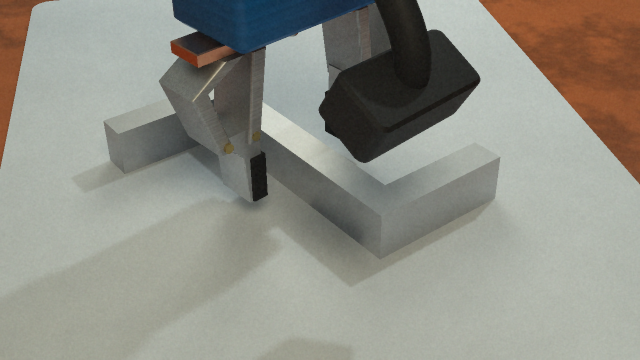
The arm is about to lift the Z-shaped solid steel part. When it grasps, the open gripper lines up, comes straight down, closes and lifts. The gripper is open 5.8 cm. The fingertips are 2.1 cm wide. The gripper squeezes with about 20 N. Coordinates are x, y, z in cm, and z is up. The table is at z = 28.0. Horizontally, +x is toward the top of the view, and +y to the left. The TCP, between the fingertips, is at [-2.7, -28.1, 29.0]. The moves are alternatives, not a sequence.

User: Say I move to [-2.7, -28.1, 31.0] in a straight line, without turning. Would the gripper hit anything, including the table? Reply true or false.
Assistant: false

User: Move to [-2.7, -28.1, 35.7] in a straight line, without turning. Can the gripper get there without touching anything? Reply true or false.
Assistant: true

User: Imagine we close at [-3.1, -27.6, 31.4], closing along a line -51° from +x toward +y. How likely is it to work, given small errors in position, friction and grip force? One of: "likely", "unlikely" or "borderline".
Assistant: unlikely

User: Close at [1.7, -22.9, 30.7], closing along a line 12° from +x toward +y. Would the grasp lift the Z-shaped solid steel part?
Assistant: No

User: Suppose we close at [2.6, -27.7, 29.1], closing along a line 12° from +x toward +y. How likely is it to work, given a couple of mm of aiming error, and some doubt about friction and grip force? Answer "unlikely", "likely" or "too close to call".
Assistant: unlikely

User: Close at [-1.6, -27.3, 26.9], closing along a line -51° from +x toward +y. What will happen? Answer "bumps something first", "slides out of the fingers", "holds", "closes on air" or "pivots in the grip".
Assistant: bumps something first

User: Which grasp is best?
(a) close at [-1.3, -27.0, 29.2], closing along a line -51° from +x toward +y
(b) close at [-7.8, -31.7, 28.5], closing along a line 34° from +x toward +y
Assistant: (a)

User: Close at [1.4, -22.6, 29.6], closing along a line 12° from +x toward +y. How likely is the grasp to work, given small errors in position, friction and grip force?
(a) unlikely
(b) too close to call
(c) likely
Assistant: b

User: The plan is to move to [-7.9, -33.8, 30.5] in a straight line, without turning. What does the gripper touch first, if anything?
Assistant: The Z-shaped solid steel part
